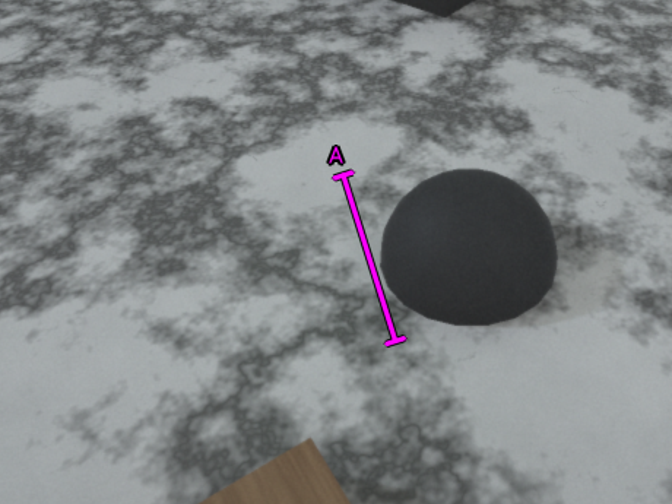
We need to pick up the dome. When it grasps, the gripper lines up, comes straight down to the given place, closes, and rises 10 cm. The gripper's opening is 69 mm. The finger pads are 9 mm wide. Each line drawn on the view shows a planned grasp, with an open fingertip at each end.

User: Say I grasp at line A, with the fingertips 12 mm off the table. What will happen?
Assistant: The fingers miss it, and close on air.
